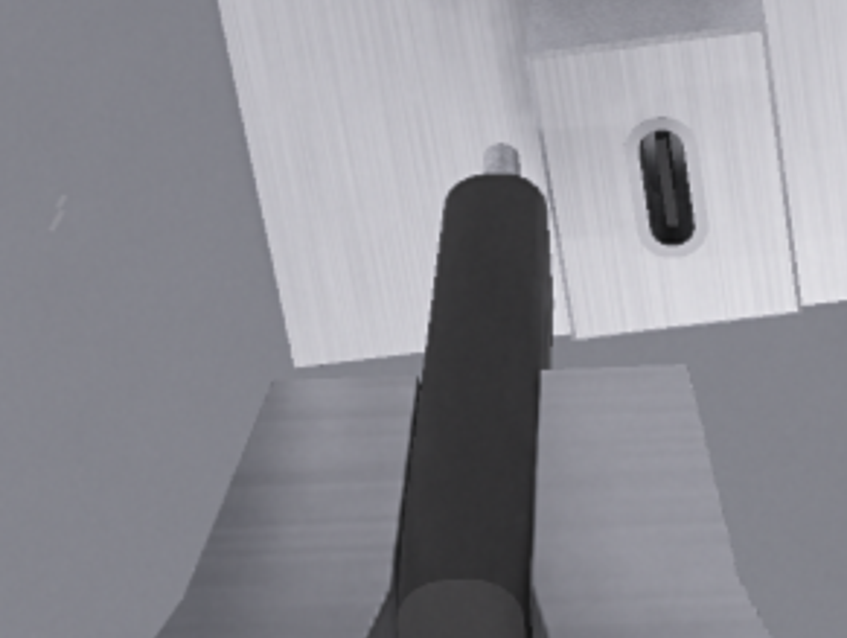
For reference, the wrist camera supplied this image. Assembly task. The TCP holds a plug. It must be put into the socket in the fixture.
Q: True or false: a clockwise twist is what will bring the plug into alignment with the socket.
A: False
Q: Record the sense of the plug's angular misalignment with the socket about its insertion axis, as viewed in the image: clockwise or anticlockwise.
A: clockwise
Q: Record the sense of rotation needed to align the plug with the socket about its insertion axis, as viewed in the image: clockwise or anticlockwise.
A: anticlockwise
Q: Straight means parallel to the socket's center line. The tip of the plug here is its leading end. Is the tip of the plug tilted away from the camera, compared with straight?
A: No
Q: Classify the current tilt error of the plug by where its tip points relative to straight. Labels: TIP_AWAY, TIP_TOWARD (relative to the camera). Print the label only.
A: TIP_TOWARD
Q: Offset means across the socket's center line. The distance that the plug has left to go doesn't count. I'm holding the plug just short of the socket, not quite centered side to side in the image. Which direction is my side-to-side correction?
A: Rightward.
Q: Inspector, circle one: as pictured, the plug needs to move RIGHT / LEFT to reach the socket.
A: Right
